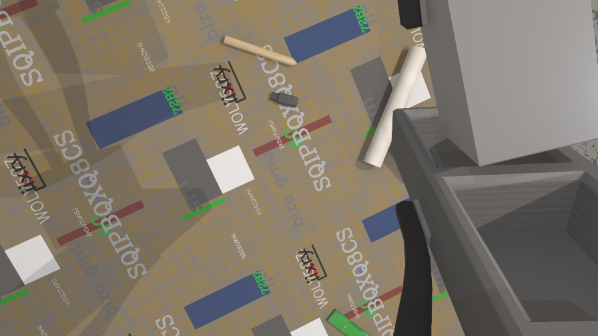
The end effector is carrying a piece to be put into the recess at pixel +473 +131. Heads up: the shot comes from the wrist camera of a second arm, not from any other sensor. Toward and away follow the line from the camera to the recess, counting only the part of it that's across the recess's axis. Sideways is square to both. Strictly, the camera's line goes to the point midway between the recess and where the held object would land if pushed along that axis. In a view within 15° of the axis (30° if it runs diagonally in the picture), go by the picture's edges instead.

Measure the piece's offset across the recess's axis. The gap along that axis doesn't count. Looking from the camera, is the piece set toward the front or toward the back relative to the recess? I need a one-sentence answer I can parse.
It is set toward the front.
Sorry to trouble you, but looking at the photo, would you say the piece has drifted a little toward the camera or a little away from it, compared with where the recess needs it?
toward
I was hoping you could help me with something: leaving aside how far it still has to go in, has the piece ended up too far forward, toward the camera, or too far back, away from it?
forward
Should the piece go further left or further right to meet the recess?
left
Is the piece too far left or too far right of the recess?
right
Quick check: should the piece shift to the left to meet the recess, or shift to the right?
It should shift to the left.
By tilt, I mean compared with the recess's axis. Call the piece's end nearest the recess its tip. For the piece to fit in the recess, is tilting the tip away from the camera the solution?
Yes
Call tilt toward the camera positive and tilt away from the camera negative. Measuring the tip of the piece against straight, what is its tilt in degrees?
+5.7°
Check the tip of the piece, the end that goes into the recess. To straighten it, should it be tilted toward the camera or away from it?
Away from it
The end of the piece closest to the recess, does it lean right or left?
It leans right.
